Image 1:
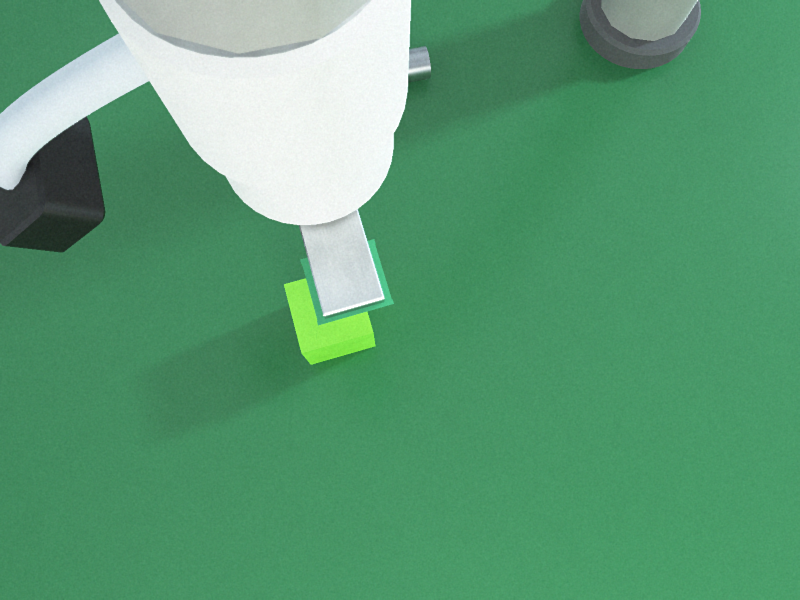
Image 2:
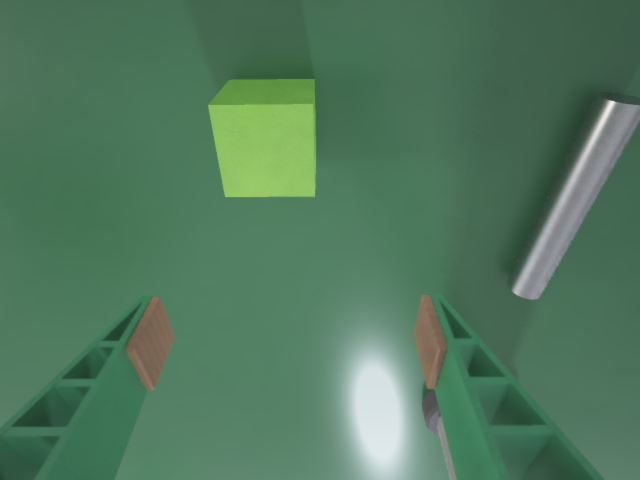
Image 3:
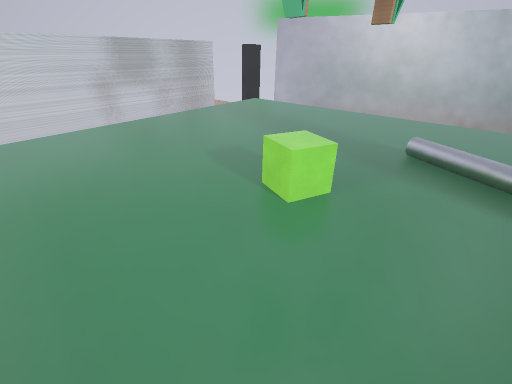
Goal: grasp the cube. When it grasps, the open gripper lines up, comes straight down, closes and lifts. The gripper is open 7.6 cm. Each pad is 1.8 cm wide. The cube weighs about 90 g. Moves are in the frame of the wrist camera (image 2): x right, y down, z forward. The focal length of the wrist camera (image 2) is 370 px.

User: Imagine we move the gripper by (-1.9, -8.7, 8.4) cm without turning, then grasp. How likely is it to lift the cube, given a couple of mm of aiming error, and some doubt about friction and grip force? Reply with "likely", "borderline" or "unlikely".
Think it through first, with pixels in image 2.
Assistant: Open fingertips: (197, 121) and (339, 119)
Their height above the table: 1.6 cm
Way in: clear.
The fingers overlap it by 3.0 cm from their tips.
Width at the pads: 4.6 cm
Once gripped, the pads press on it head-on.
Weight: about 90 g
Center of mass: (270, 136), 0.6 cm horizontally from the middle of where it's gripped
The pads can hold that.
Answer: likely
